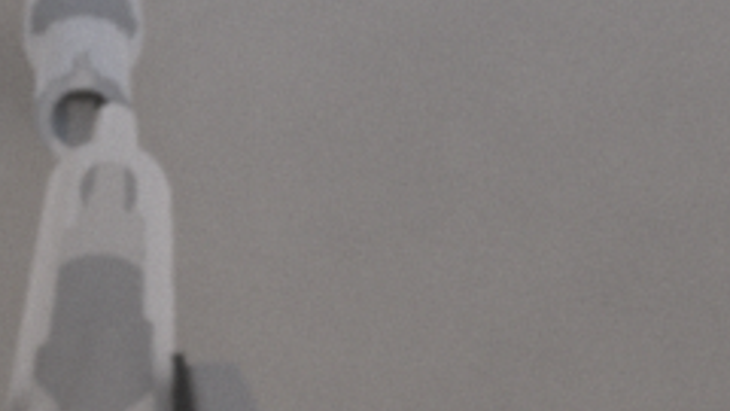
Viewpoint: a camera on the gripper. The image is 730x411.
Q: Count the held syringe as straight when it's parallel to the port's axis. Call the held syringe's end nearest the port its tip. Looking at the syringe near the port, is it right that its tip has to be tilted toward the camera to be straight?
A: Yes
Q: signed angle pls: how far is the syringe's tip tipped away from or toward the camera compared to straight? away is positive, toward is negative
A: +2°
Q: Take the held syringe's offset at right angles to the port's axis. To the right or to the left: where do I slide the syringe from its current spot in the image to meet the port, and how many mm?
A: To the left, 3 mm
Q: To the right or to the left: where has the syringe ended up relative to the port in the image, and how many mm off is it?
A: To the right, 3 mm
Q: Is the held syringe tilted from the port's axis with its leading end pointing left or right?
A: right
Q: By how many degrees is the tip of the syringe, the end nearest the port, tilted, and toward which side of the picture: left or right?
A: 2° to the right
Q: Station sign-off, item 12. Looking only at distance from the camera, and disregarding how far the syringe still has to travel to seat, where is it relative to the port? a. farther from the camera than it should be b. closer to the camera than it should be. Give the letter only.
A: b
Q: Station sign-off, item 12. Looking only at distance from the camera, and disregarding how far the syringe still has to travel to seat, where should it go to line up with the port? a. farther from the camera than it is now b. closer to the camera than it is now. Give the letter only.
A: a
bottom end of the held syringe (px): [114, 124]
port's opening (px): [82, 119]
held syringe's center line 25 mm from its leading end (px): [108, 202]
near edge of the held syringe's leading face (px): [114, 103]
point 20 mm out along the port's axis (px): [82, 184]
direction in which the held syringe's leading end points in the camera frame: [0.05, -0.14, 0.99]
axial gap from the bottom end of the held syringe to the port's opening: 5 mm
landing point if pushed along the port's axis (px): [113, 109]
